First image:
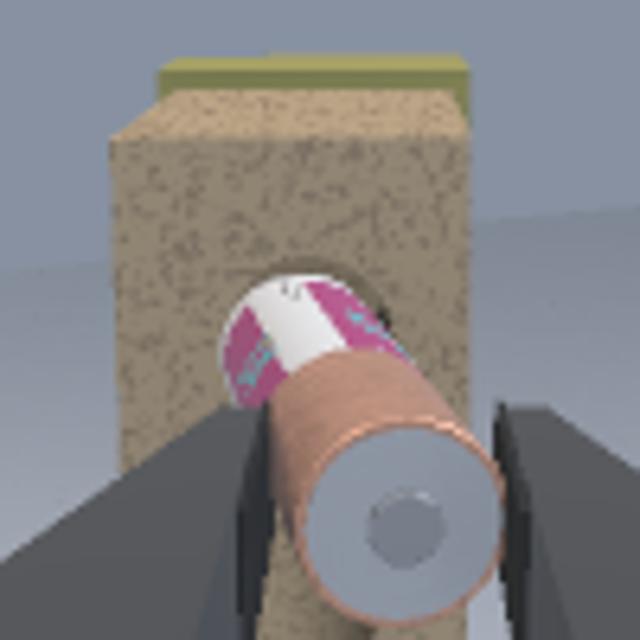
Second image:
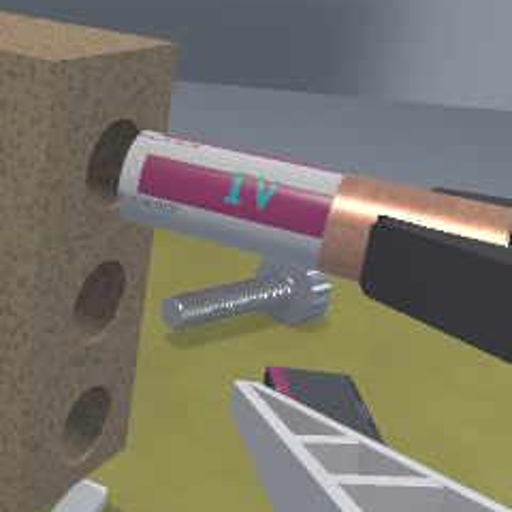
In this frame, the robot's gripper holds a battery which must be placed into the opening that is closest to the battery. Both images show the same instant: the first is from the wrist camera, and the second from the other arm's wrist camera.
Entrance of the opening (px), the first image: [309, 337]
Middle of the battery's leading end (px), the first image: [299, 351]
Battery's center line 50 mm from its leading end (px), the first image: [373, 474]
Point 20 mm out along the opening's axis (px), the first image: [303, 376]
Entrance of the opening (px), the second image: [115, 165]
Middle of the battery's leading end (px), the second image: [136, 174]
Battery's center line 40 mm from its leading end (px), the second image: [343, 225]
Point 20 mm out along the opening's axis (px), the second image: [201, 190]
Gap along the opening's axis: 5.9 mm
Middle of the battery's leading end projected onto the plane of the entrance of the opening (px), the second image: [112, 167]
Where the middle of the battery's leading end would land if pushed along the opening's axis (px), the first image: [301, 340]
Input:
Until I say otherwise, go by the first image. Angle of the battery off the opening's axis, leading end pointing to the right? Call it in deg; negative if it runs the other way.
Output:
-10
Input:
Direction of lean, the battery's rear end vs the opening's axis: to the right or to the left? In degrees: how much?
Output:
Right, 10°
